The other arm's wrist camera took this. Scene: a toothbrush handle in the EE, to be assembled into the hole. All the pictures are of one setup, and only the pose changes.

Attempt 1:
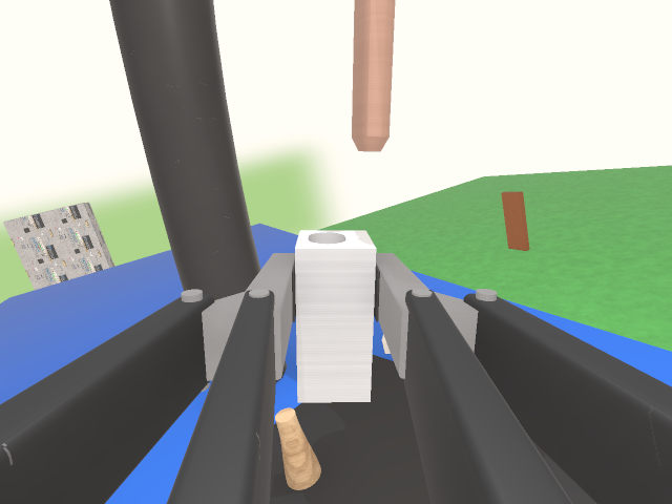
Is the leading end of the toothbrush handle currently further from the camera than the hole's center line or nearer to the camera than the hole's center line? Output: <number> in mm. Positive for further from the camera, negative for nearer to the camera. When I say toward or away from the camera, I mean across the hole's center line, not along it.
-9.2
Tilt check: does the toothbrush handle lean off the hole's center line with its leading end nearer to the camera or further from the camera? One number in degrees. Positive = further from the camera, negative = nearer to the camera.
0
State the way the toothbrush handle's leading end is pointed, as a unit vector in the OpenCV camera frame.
[-0.01, 0.97, 0.25]

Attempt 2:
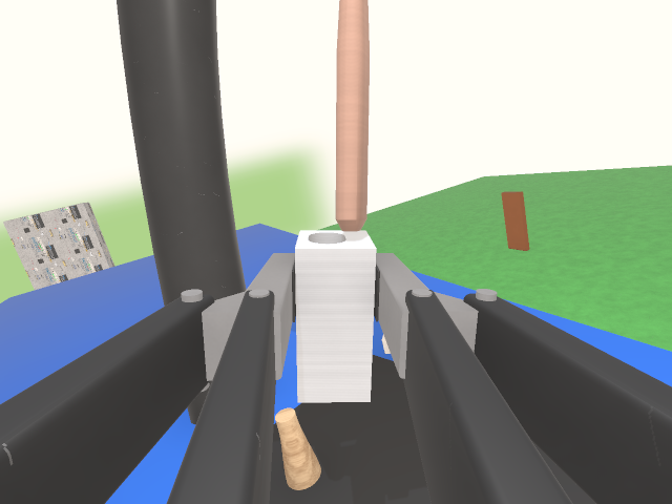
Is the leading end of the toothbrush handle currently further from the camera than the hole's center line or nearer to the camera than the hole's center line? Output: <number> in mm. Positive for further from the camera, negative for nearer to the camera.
0.0
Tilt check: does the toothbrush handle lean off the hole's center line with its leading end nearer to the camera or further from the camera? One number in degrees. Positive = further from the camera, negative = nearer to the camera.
-6
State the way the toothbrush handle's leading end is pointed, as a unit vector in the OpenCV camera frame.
[-0.01, 0.99, 0.14]

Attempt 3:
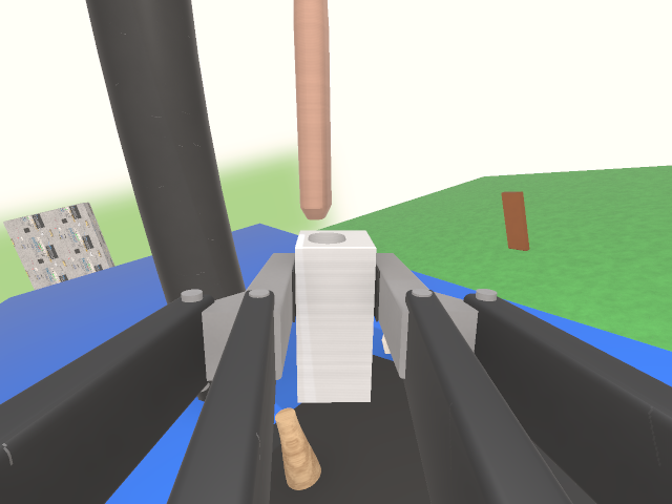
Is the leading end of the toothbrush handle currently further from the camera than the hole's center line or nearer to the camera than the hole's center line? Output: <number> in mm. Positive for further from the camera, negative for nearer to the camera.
-3.1
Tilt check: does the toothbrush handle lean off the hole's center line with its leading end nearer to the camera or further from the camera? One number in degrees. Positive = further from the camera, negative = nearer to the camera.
0
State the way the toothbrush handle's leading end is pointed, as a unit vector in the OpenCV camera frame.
[0.01, 0.97, 0.25]

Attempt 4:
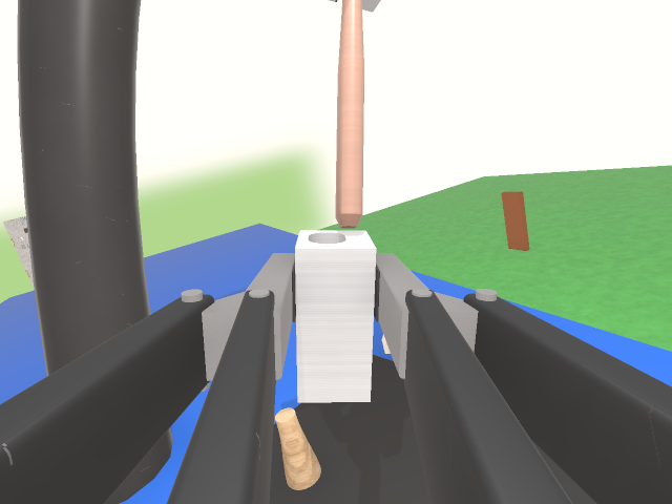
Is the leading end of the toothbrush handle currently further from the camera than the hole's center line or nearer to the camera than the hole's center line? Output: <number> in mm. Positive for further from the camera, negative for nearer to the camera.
+6.8
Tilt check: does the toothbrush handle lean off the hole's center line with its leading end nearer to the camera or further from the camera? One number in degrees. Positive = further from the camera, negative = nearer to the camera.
-17
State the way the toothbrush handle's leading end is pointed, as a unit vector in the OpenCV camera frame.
[-0.02, 1.00, -0.05]

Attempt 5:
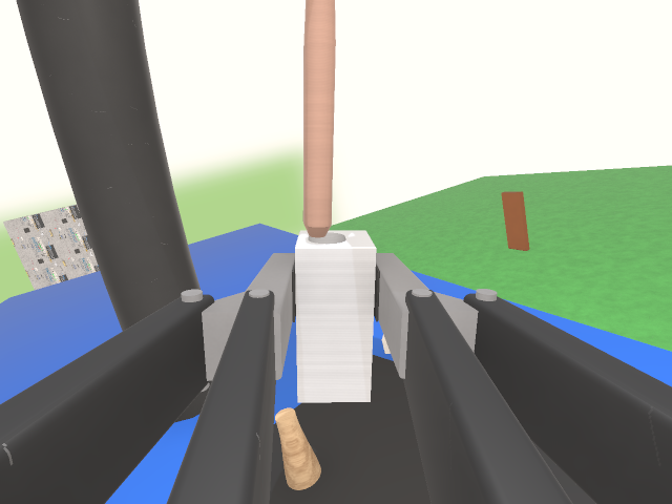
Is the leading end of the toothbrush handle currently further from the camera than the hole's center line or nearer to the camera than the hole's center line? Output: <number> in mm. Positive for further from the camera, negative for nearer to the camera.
-4.5
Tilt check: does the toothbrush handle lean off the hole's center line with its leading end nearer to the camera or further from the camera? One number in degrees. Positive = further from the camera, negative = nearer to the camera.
+1
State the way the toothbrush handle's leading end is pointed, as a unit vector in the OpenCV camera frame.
[-0.03, 0.96, 0.27]

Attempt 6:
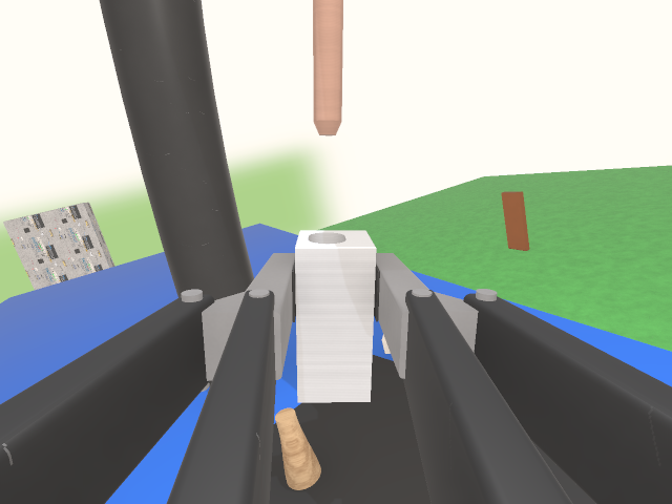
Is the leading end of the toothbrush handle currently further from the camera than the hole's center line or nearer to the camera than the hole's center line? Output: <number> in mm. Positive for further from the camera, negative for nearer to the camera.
0.0
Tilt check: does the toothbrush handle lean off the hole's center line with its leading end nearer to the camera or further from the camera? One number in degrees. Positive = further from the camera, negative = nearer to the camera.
0
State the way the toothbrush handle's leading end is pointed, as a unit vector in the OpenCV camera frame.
[-0.01, 0.97, 0.25]

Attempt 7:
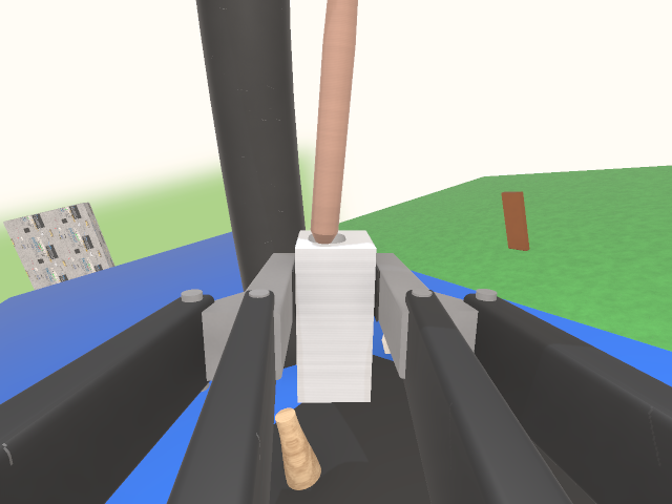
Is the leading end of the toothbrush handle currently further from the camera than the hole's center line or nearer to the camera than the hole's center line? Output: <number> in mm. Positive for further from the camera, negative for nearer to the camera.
-6.0
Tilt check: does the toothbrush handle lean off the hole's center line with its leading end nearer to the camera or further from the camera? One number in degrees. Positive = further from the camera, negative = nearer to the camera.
+7
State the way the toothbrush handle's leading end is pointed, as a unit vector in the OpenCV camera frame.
[-0.08, 0.93, 0.35]

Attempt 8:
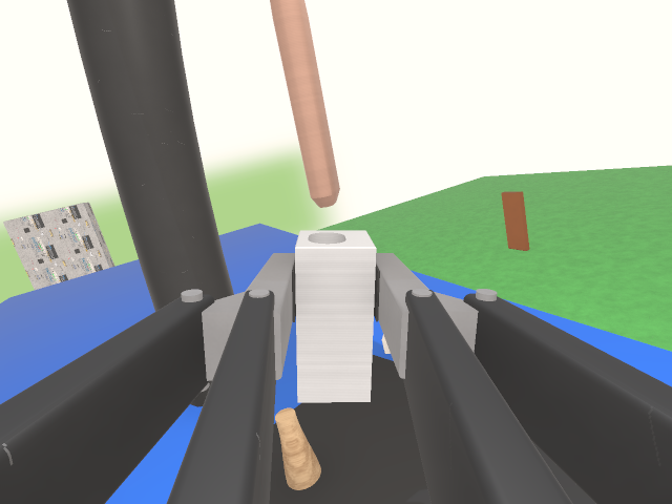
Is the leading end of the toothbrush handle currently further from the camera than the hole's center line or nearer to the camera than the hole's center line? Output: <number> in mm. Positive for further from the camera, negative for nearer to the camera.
+2.5
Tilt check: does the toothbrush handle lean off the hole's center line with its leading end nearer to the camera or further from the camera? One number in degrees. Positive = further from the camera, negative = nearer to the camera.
+4
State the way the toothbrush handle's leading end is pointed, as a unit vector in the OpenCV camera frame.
[0.19, 0.93, 0.32]
